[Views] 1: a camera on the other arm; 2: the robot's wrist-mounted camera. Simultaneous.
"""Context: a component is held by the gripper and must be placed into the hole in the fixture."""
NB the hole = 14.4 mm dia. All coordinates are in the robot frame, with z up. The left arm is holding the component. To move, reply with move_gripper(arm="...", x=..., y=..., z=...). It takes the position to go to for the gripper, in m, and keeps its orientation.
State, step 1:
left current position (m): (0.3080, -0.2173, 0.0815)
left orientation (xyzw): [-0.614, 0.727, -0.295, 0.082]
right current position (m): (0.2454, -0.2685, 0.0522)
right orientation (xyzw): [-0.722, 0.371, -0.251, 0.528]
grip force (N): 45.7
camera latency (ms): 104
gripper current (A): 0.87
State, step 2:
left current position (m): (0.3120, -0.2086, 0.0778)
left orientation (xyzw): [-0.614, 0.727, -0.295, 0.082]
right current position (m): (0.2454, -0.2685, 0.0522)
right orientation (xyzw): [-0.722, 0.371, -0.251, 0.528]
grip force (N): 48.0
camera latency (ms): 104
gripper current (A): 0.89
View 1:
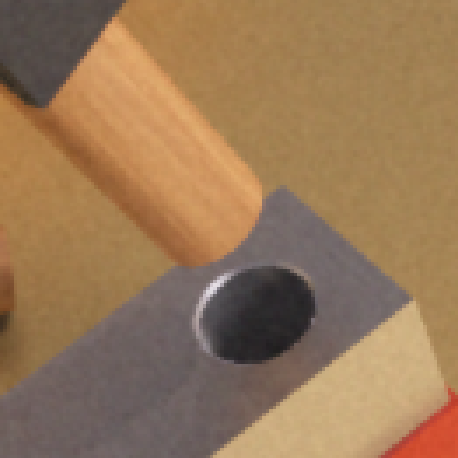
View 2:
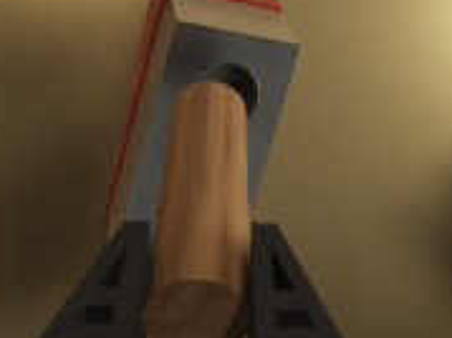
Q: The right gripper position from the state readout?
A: (0.2454, -0.2685, 0.0522)
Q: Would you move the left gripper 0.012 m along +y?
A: move_gripper(arm="left", x=0.3120, y=-0.1966, z=0.0778)
